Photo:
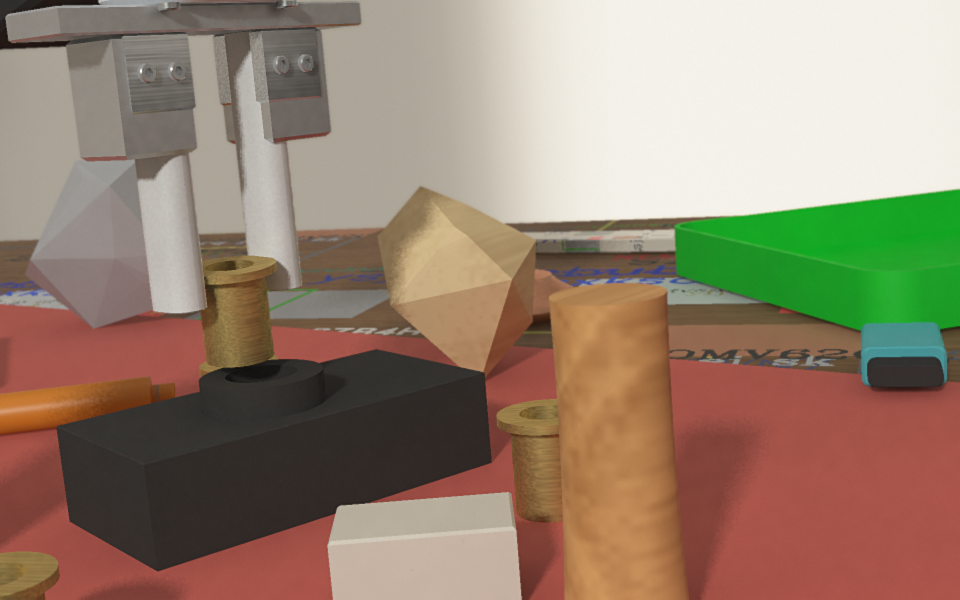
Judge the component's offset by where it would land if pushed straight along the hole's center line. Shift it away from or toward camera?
Toward

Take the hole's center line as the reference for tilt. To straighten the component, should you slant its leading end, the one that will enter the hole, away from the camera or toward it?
toward

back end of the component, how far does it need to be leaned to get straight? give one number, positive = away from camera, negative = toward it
+3.4°

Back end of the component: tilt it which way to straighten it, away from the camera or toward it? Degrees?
Away from the camera, 3.4°

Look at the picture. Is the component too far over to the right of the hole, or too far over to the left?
left

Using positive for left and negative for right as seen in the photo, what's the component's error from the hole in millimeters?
+4.5 mm

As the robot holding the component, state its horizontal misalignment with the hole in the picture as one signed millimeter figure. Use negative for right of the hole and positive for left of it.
+4.5 mm
